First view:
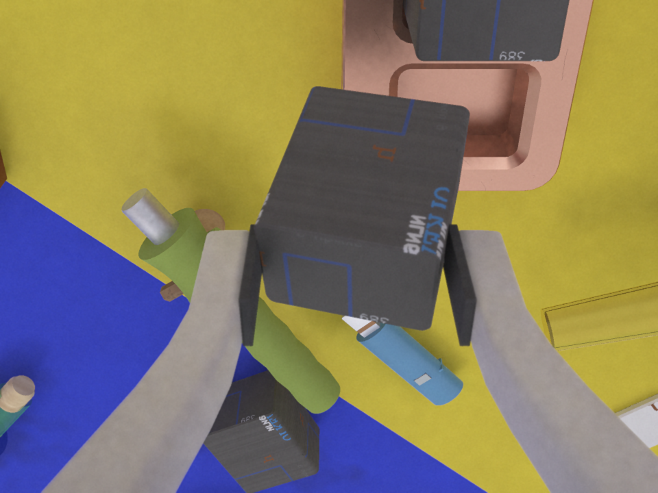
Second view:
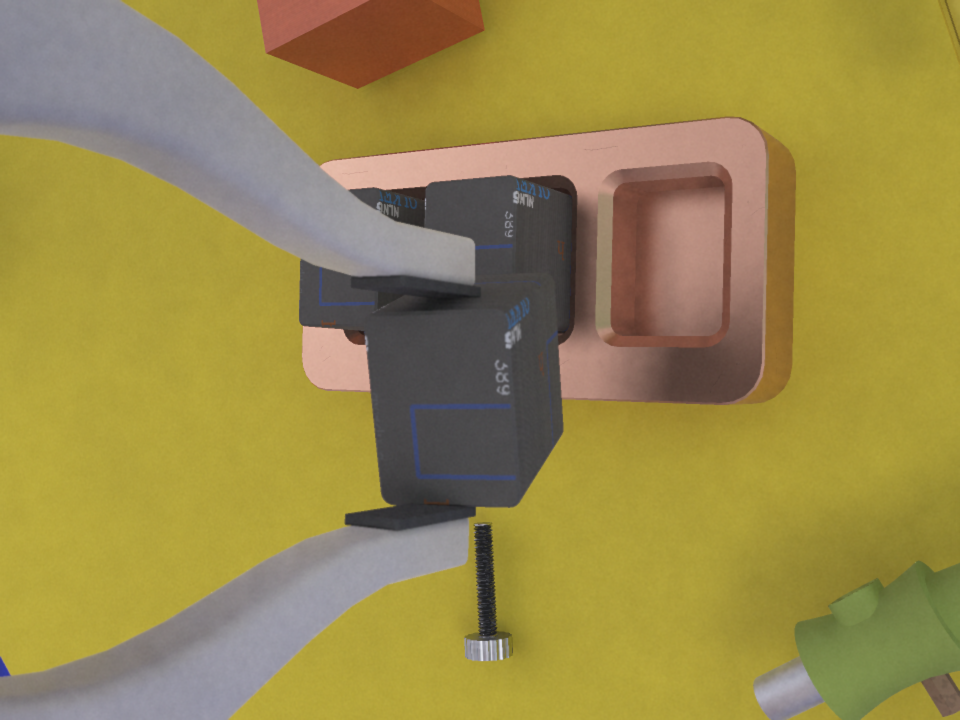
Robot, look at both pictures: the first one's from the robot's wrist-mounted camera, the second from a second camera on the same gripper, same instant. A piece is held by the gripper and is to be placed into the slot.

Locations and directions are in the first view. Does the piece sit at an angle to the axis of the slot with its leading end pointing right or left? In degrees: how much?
18° right

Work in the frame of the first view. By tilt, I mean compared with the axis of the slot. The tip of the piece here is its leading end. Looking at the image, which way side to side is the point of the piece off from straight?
Right
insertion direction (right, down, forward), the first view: [0.00, -0.58, 0.81]
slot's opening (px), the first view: [461, 118]
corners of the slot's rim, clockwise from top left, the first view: [399, 72], [533, 72], [518, 161], [394, 161]

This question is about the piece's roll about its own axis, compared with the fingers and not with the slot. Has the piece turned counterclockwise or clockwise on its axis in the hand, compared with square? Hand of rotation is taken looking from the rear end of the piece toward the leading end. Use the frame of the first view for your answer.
counterclockwise
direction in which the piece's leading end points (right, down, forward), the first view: [0.25, -0.76, 0.60]

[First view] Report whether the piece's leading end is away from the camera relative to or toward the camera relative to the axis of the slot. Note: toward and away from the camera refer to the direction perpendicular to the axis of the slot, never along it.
toward

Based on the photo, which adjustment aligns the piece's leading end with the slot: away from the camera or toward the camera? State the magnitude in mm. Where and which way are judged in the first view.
17 mm away
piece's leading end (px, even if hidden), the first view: [387, 138]

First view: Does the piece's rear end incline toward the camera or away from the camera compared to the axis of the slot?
away

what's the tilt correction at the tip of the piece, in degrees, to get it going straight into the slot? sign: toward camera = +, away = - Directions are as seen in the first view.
-12°
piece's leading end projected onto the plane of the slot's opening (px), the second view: [593, 362]
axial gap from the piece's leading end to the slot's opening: 33 mm
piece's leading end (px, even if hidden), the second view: [498, 357]
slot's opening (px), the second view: [661, 256]

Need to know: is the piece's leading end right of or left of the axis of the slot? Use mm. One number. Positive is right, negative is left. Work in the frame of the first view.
-14

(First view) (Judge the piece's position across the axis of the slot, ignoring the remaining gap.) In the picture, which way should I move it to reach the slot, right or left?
right
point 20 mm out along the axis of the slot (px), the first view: [476, 165]
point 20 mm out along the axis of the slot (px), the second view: [613, 242]
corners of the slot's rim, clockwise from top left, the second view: [608, 181], [721, 172], [717, 335], [605, 335]
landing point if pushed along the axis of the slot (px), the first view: [376, 62]

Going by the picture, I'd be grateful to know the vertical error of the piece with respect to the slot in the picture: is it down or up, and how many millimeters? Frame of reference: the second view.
Down, 20 mm

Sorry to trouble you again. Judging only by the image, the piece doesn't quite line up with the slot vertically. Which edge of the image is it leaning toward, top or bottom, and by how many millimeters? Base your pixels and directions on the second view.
Bottom, 20 mm
